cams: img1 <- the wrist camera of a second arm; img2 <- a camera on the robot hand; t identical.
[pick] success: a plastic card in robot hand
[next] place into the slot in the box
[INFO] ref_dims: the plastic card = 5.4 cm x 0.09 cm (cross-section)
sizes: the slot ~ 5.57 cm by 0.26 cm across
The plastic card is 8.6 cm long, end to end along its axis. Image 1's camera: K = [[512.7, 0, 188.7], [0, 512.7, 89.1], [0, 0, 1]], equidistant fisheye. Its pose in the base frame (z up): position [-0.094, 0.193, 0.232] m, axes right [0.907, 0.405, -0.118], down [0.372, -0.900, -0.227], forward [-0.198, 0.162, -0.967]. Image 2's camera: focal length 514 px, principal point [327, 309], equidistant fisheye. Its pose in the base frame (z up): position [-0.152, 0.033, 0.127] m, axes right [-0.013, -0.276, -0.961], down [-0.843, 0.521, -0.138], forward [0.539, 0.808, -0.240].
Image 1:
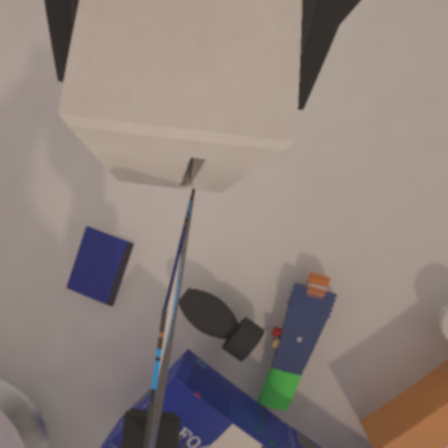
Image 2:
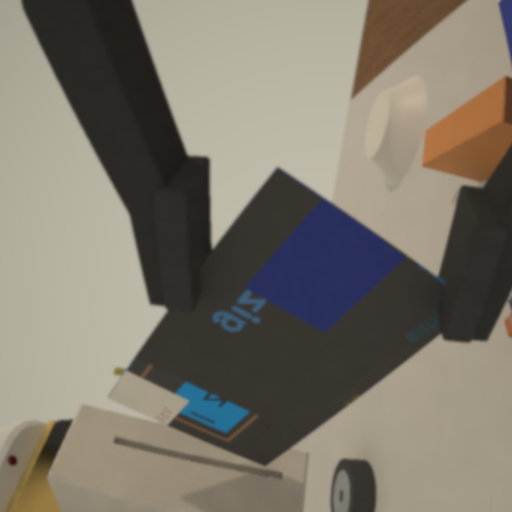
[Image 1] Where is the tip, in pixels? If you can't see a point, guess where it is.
[182, 235]
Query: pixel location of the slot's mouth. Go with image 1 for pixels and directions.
[190, 176]
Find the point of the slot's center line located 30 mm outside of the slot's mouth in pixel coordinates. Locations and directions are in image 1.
[175, 314]
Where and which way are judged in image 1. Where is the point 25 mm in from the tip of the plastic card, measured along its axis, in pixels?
[169, 329]
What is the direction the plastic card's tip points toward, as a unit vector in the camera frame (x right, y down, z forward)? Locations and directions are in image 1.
[0.13, -0.97, -0.19]
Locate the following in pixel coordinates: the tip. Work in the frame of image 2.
[189, 434]
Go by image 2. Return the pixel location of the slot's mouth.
[197, 458]
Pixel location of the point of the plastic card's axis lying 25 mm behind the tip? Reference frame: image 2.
[230, 394]
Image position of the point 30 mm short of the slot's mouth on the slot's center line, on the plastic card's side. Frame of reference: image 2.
[198, 398]
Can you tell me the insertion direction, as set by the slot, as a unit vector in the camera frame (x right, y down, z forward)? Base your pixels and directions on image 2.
[-0.20, 0.76, 0.61]
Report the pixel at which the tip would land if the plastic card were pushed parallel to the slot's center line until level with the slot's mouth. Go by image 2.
[189, 457]
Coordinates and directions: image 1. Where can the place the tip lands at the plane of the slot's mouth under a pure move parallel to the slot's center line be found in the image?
[189, 175]
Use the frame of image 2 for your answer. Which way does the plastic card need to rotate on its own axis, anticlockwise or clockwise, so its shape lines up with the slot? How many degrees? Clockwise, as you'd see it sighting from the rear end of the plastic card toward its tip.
5 deg clockwise
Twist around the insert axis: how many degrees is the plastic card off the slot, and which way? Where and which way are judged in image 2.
5°, counterclockwise
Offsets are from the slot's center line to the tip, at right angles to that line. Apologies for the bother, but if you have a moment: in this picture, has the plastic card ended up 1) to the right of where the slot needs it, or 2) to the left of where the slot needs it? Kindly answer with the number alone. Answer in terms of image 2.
2
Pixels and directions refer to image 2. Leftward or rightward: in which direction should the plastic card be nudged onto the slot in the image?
Rightward
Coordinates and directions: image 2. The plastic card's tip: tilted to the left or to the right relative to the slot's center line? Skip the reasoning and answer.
Left
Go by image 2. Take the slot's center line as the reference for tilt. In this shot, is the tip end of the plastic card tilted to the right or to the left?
It's tilted to the left.
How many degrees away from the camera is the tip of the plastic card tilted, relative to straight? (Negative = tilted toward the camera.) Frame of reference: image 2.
7°
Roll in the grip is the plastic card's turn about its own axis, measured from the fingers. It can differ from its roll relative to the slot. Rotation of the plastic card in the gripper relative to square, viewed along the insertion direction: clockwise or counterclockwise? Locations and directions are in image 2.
Counterclockwise
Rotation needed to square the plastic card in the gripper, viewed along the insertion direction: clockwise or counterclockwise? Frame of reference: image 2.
Clockwise
